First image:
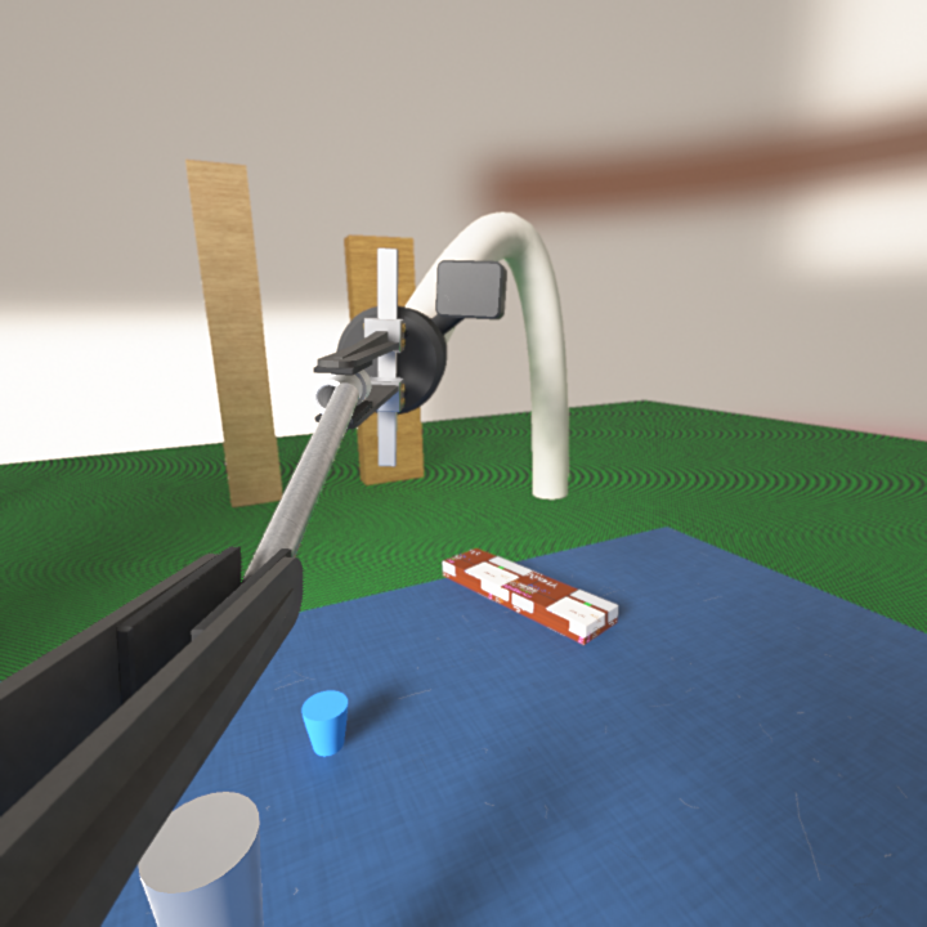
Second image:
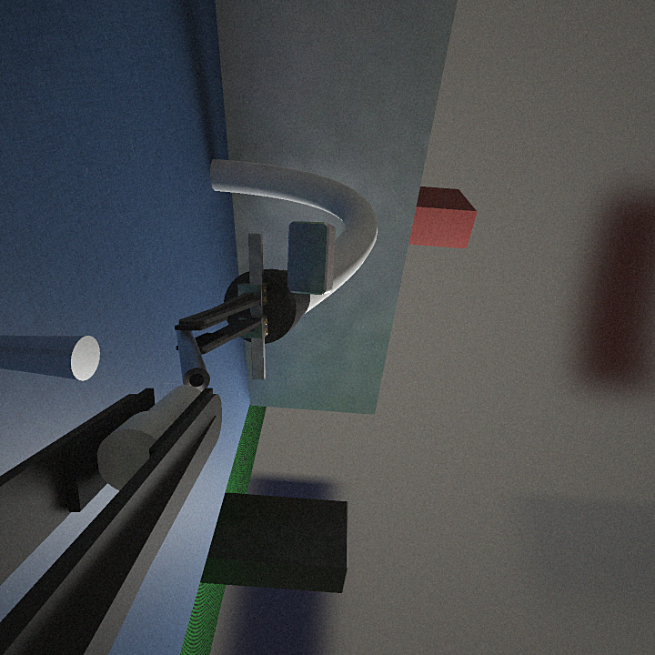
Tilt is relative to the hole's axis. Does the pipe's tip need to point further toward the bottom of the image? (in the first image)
Yes
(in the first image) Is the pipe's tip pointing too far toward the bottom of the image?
No
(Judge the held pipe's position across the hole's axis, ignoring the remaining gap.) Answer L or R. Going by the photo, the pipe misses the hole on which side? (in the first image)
R
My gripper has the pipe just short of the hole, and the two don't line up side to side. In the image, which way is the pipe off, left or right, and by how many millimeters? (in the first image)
Right, 7 mm
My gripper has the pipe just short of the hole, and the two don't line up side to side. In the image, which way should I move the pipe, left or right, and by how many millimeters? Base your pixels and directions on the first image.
Left, 7 mm
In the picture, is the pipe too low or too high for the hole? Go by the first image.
It's too high in the picture.
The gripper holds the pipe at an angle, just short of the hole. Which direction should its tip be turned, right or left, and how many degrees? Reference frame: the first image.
Left, 2 degrees
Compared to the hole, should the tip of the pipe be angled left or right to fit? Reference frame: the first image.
Left.
